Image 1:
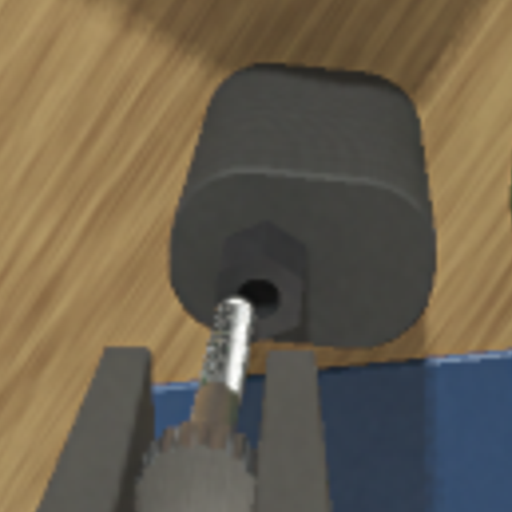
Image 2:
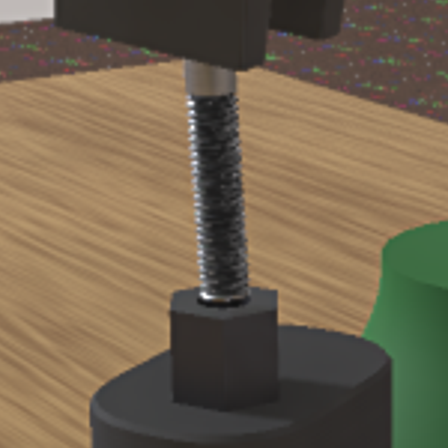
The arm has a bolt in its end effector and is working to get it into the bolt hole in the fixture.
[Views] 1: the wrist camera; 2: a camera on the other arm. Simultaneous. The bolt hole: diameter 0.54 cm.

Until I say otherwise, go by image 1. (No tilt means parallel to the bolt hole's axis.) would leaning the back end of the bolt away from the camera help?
yes
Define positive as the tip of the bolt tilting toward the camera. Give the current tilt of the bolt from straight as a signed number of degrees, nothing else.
-2
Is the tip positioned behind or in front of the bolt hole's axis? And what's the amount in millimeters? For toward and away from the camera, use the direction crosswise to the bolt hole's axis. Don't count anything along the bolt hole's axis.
2 mm behind
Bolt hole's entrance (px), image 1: x=258, y=298
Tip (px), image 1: x=235, y=316
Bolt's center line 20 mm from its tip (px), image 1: x=217, y=403
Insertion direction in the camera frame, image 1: [0.01, -0.21, 0.98]
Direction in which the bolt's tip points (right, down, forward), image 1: [0.02, -0.17, 0.99]
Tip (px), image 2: x=225, y=293
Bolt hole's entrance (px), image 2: x=224, y=300
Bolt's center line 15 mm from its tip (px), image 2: x=215, y=141
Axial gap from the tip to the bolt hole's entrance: 2 mm
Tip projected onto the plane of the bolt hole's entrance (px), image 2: x=226, y=309
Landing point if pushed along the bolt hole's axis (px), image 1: x=236, y=310
